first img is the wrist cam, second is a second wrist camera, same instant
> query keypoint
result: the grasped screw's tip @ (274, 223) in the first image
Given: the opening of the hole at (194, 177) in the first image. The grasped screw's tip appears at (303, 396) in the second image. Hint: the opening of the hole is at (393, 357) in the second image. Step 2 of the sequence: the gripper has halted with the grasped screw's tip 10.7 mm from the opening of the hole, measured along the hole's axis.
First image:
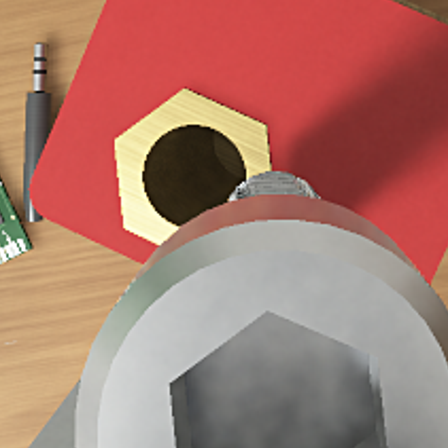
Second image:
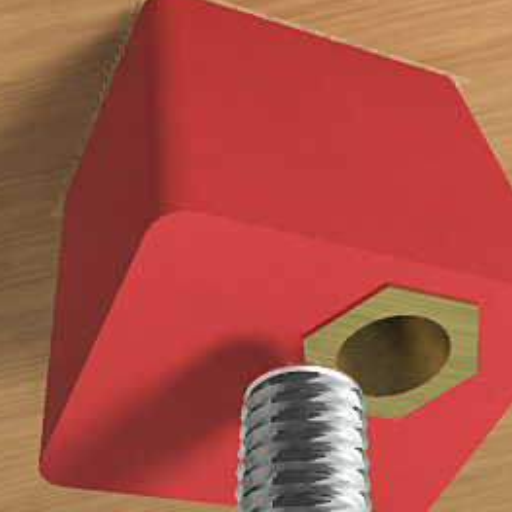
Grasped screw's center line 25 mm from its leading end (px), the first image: (275, 245)
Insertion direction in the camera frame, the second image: [-0.16, -0.51, 0.84]
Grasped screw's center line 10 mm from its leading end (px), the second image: (303, 455)
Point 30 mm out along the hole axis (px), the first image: (150, 205)
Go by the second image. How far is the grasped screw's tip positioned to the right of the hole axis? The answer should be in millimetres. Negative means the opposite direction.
-16.3
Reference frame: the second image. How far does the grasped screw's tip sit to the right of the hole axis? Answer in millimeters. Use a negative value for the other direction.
-16.3
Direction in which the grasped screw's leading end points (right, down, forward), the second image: [0.01, -0.57, 0.82]
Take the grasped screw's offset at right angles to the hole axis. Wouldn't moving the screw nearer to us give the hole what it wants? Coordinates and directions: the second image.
No
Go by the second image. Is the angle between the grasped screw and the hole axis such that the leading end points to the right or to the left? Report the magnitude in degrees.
10° right
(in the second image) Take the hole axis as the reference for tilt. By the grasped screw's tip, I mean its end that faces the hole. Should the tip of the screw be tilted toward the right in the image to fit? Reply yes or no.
no
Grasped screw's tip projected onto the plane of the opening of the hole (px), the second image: (293, 343)
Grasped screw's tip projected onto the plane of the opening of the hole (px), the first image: (283, 212)
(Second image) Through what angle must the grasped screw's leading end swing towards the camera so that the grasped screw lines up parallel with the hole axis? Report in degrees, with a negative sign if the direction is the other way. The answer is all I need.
-2
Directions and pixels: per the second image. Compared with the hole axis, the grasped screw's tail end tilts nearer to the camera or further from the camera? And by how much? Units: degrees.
2° further
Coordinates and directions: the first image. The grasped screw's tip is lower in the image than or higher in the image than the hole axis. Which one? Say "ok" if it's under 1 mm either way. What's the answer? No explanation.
Lower
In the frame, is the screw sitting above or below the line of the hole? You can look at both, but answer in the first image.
Below
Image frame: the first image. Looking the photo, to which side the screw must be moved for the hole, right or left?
Left
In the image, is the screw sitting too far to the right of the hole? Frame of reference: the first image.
Yes
